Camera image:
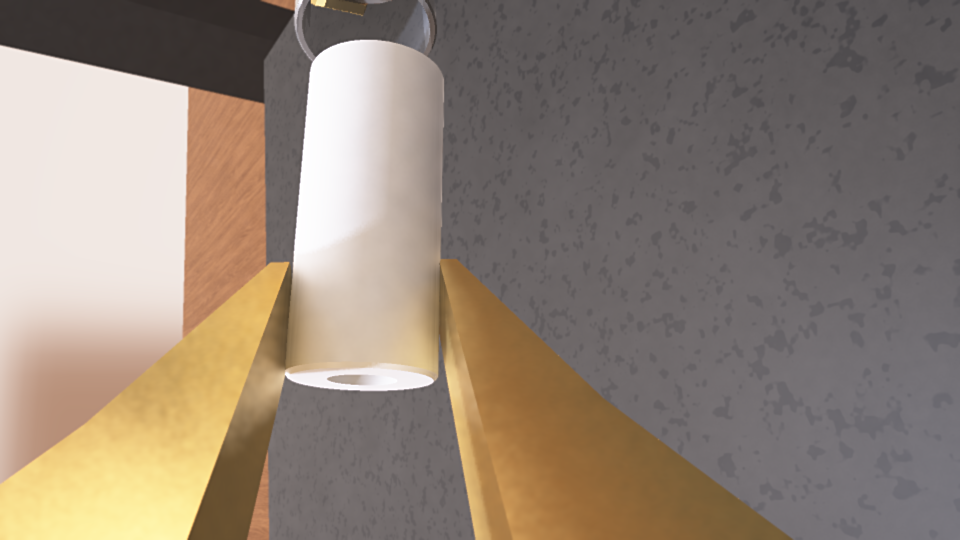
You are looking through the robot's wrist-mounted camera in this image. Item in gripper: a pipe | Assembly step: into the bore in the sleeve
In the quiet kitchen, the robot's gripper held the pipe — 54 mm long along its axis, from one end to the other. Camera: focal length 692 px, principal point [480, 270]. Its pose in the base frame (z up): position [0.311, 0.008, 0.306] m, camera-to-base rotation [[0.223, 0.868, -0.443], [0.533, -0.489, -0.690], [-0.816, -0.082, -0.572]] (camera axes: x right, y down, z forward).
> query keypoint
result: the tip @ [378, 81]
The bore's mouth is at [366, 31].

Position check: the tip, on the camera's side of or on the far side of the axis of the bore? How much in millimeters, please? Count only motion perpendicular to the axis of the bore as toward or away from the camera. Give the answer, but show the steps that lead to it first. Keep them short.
Tip at [378, 81], bore at [366, 31]
Gap along the axis ≈ 13.2 mm
Pushed straight in, it lands at [377, 32]
Its miss has a component of 0.3 px away from the camera
Scale that way ≈ 4.34 px/mm
Offset = 0.3 / 4.34 = 0.1 mm
=> far side, 0.1 mm
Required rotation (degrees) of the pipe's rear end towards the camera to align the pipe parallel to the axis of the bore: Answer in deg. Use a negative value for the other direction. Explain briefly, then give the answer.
If it were straight, the pipe would be seen about 43° from end-on
It's seen about 57° from end-on
Its rear end leans 57 - 43 = 14° away from the camera, so its tip points towards the camera
=> 14
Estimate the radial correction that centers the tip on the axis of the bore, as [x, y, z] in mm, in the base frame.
[-0.3, -0.8, 1.8]
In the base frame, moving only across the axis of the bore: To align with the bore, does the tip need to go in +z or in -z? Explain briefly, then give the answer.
Move right ≈ -1.9 mm, along [0.14, 0.43, -0.89]
Move away from the camera ≈ -0.1 mm, along [0.07, -0.90, -0.43]
z: -1.9 × -0.89 + -0.1 × -0.43 = 1.7 mm
=> +z
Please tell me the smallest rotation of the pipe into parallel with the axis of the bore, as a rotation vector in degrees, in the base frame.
[-2, -3, 14]
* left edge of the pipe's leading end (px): [311, 75]
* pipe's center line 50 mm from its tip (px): [363, 355]
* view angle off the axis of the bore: 39°
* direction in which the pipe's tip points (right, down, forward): [0.00, -0.95, 0.31]
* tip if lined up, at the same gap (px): [367, 80]
